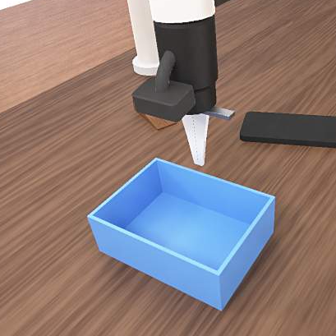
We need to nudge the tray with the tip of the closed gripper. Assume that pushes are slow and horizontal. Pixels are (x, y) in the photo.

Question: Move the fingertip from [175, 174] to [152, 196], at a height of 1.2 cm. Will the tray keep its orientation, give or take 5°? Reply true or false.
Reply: false
